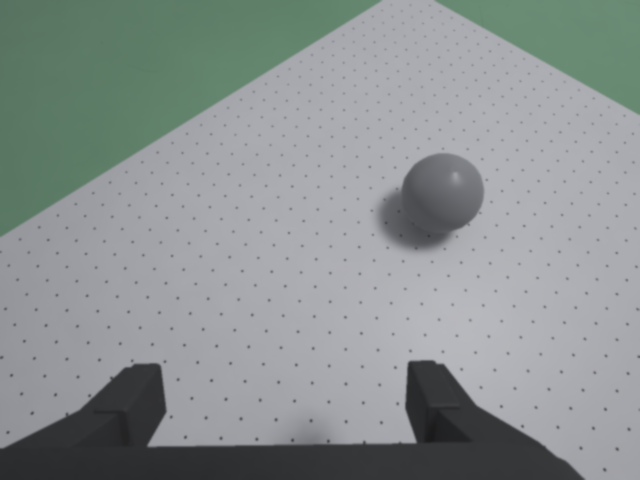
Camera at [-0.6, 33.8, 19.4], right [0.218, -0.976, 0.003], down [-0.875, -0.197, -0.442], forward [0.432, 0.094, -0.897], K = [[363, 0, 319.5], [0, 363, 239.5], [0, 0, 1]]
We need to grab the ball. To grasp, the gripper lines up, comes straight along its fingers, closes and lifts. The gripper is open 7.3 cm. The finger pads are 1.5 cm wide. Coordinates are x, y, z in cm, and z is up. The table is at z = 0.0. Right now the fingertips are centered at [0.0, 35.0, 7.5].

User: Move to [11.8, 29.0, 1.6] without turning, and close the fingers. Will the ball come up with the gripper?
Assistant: Yes

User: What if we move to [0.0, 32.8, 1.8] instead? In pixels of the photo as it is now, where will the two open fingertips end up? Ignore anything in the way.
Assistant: [260, 409] and [426, 407]

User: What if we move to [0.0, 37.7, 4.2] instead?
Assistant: [130, 378] and [317, 376]

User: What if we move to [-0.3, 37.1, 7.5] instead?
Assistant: [95, 381] and [335, 379]

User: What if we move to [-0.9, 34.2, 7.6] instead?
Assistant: [176, 428] and [429, 424]

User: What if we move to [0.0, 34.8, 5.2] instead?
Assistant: [192, 394] and [396, 392]
